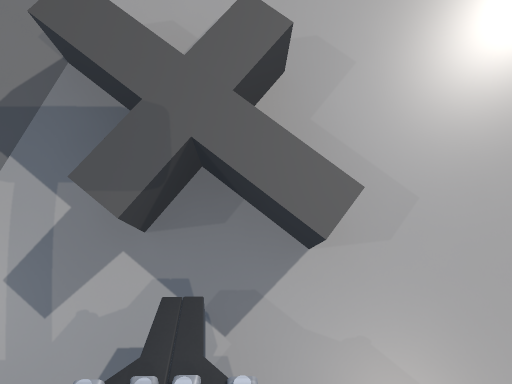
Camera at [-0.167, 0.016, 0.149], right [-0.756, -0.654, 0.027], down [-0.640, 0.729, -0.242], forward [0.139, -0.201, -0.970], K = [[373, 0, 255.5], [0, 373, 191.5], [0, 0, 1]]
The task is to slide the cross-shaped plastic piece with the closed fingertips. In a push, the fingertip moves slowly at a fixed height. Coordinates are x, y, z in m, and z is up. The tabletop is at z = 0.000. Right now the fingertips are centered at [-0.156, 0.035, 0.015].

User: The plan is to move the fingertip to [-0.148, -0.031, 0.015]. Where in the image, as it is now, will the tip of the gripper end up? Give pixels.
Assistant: [290, 156]

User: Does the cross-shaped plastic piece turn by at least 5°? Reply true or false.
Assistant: true
